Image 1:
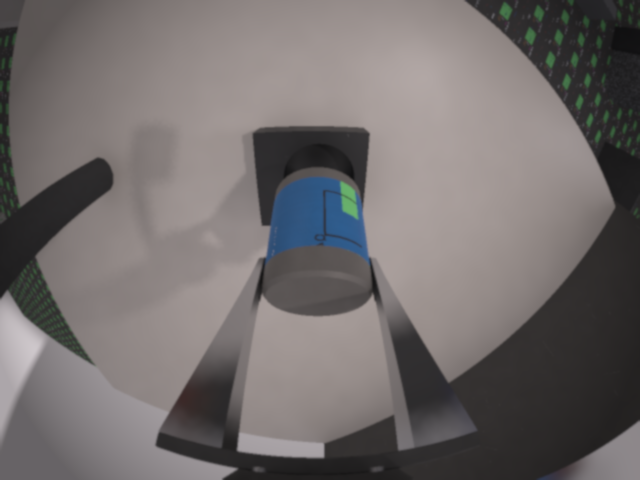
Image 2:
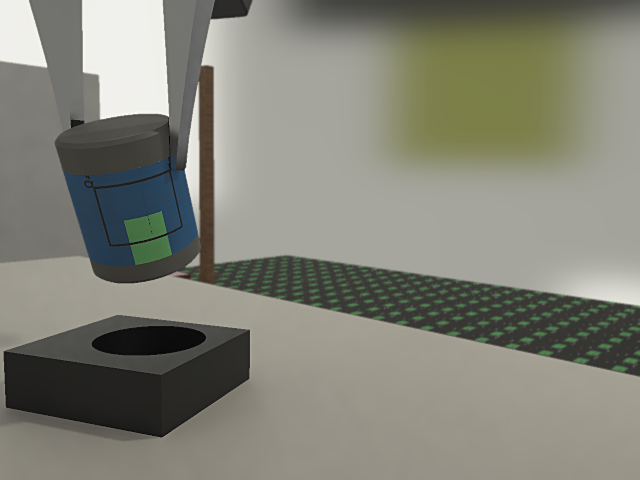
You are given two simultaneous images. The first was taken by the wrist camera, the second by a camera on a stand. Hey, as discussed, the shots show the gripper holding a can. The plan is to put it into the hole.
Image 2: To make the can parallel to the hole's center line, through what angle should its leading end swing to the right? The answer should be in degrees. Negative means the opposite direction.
-12
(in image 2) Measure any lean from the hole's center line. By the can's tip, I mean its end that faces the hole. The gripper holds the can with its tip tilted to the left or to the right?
The tip is tilted to the right.
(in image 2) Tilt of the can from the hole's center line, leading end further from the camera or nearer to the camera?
Further
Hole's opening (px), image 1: (319,178)
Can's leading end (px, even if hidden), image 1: (317,198)
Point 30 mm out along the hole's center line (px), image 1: (319,191)
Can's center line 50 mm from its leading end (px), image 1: (317,261)
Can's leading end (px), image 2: (148,259)
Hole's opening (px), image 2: (150,339)
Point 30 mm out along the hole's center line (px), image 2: (149,286)
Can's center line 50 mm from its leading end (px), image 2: (126,172)
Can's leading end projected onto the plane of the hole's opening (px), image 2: (149,338)
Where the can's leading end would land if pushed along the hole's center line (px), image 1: (317,177)
